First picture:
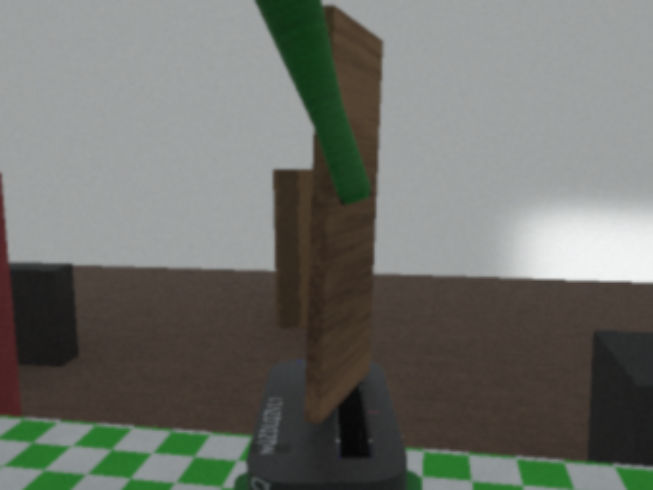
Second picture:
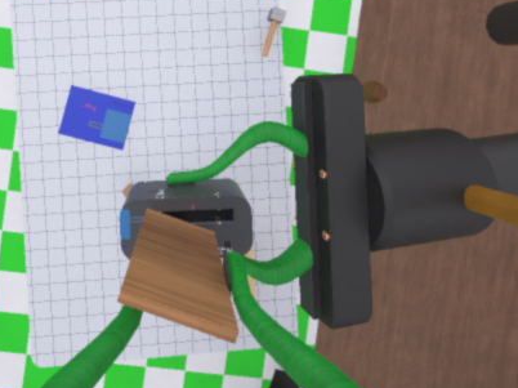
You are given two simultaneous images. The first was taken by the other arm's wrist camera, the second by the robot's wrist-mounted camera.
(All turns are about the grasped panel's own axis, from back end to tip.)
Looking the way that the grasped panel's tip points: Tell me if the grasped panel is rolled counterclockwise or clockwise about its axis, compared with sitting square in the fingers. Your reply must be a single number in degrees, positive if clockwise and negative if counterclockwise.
22
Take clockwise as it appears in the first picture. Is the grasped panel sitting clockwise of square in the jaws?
Yes
